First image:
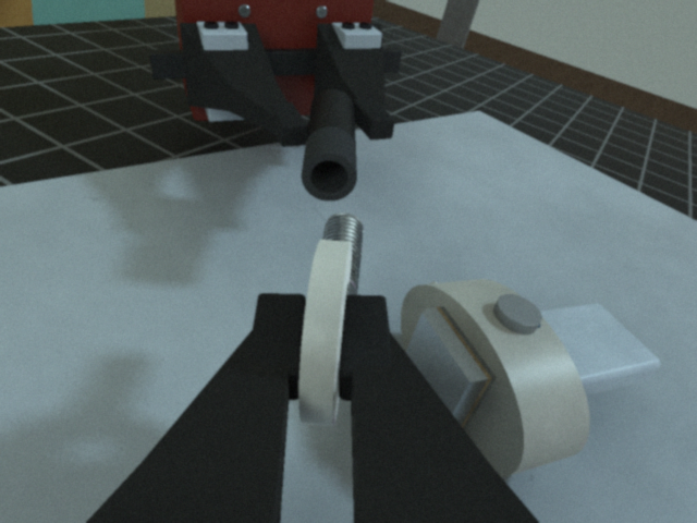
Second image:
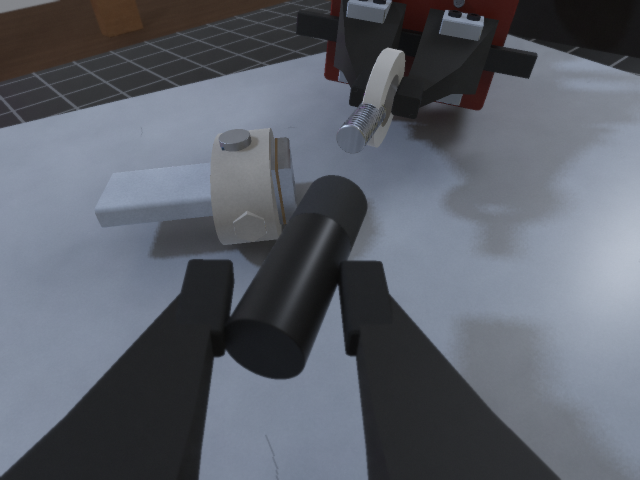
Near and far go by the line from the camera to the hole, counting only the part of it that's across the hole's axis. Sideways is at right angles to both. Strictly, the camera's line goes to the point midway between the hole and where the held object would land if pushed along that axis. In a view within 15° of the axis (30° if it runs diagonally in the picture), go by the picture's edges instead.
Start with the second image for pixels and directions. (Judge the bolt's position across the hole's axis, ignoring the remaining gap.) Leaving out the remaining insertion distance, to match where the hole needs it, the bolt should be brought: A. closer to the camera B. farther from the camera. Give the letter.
B

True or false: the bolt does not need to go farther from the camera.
False

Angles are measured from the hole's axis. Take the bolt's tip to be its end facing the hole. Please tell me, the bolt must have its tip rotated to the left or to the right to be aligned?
To the right.

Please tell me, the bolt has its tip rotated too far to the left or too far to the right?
Too far to the left.

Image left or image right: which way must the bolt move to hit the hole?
Image right
